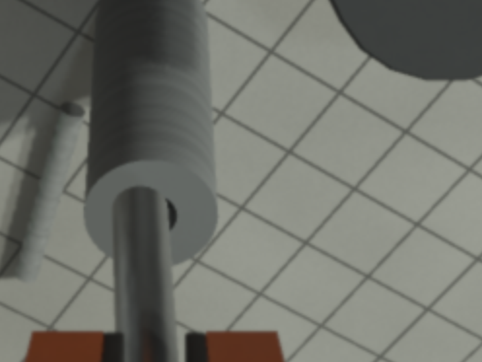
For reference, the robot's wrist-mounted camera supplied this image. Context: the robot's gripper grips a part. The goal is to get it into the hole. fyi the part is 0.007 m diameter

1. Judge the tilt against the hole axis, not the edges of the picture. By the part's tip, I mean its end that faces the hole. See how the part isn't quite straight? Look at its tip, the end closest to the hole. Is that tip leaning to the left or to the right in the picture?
Left
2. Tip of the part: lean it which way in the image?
Right
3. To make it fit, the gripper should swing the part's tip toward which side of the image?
Right
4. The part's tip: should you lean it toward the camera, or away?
toward
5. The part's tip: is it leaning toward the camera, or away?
away
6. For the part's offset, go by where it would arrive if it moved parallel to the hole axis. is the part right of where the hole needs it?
no
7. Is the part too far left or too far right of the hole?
left
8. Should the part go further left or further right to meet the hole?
right
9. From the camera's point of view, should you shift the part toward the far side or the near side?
The far side
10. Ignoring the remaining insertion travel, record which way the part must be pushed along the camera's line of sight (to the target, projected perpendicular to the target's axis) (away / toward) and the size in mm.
Away, 12.6 mm
